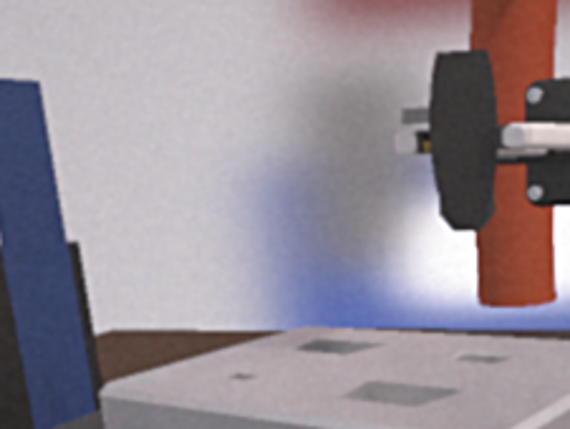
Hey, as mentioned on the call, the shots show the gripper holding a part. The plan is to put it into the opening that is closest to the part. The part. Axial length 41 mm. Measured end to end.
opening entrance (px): (481, 357)
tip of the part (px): (466, 231)
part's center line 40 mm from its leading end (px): (462, 56)
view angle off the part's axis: 86°
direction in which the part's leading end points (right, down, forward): [0.05, 0.97, 0.23]
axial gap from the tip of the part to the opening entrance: 29.2 mm
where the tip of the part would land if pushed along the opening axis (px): (474, 349)
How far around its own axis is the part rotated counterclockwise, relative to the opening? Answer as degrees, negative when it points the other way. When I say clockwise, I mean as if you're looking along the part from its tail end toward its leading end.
+29
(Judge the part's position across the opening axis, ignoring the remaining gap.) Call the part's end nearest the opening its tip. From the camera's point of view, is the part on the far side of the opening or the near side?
The far side
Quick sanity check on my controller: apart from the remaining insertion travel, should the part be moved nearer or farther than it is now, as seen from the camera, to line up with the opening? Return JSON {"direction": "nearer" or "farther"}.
{"direction": "nearer"}
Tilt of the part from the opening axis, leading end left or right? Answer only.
left
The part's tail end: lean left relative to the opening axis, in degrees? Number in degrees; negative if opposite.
-2
